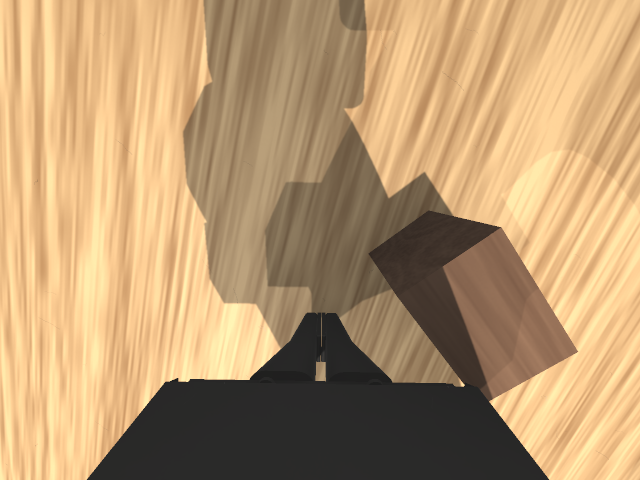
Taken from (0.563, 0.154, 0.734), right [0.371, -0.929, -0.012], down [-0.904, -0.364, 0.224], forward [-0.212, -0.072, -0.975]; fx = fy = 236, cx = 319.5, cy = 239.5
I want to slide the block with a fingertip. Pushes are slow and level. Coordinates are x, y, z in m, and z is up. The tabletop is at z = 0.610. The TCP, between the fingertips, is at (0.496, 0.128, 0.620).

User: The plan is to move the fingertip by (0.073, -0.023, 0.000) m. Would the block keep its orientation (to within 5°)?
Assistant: No
